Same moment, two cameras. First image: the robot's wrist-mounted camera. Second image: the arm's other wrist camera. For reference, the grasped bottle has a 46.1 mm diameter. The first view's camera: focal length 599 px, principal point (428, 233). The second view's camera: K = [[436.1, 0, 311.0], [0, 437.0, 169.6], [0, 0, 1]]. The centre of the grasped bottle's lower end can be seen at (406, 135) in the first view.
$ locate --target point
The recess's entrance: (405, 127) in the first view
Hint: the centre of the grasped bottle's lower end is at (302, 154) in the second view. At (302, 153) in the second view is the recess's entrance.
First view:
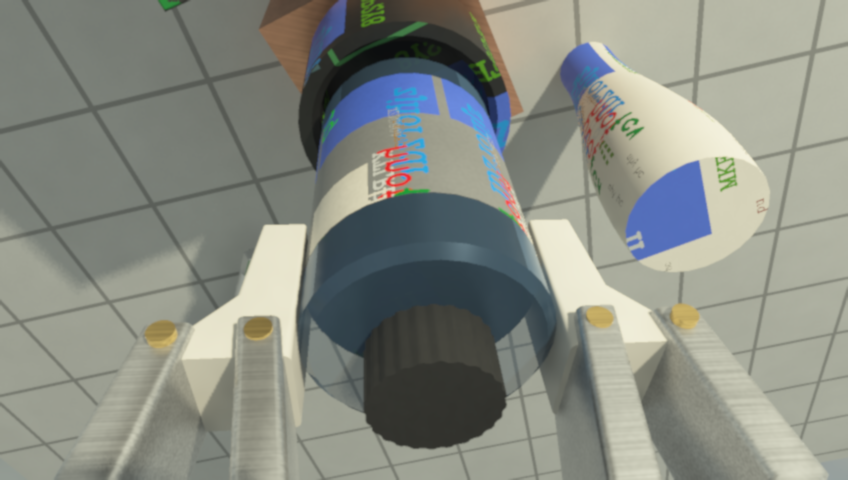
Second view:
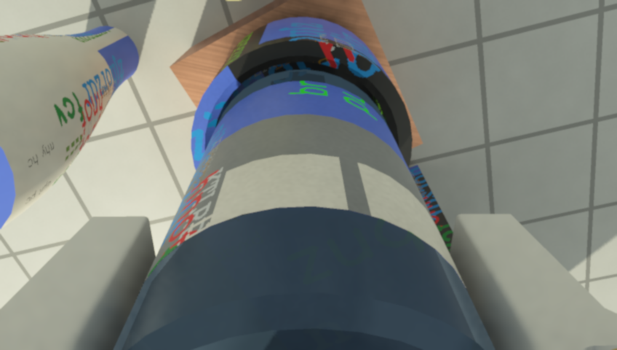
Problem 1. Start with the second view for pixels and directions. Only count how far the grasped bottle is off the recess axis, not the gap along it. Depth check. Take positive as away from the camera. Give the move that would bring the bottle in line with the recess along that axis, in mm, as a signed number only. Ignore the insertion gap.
+1
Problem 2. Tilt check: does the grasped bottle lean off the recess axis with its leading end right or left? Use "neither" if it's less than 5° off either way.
neither
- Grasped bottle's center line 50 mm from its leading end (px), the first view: (418, 249)
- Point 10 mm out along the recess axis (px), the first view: (408, 145)
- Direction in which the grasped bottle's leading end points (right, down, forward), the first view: [-0.08, -0.61, 0.78]
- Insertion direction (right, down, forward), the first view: [-0.08, -0.61, 0.78]
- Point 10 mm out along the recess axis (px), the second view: (302, 170)
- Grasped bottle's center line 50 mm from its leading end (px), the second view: (303, 287)
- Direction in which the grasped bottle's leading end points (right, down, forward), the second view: [-0.02, -0.46, 0.89]
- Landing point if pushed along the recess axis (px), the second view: (302, 150)
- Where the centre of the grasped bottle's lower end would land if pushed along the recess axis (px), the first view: (405, 130)
